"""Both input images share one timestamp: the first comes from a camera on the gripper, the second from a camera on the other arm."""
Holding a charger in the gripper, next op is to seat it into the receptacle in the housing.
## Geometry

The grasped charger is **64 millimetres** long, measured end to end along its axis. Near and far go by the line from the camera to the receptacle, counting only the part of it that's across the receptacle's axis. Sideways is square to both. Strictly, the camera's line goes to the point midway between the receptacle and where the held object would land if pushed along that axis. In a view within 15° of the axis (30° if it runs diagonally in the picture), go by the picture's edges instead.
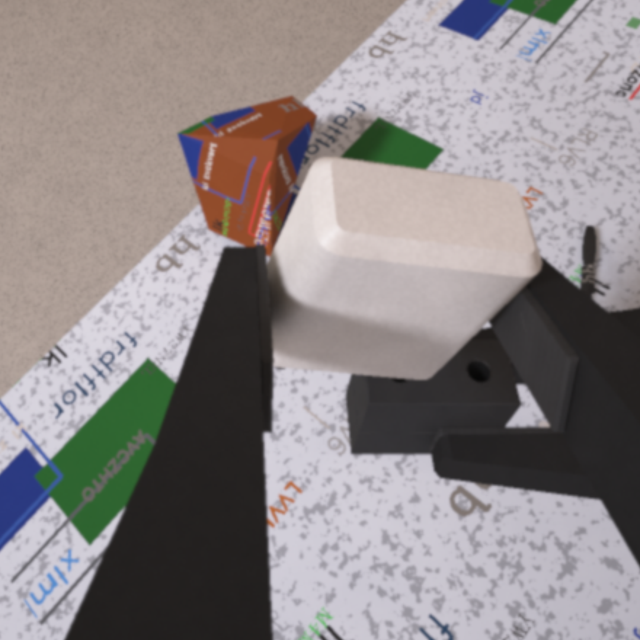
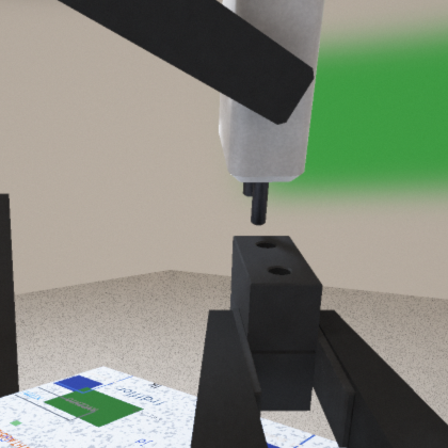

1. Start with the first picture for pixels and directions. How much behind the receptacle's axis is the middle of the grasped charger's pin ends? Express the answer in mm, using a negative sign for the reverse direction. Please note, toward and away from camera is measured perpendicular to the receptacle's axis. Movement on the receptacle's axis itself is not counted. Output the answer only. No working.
-12.6

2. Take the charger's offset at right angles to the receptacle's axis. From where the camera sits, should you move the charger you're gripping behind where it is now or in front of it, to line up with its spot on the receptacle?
Behind

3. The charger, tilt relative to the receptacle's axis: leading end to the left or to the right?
Left

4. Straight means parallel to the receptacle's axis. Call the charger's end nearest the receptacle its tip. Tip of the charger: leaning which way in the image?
Left
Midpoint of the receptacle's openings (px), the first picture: (439, 370)
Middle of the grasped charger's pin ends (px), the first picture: (319, 365)
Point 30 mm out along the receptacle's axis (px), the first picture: (470, 308)
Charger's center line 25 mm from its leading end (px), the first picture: (355, 314)
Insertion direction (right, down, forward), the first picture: [-0.01, 0.64, 0.77]
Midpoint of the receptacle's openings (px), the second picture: (272, 256)
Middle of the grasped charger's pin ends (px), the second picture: (253, 208)
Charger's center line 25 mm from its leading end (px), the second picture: (259, 128)
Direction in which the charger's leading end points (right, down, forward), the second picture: [0.02, 0.86, 0.51]
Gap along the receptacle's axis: 5.2 mm
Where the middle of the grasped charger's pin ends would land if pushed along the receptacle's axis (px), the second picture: (252, 224)
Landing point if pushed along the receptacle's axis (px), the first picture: (317, 374)
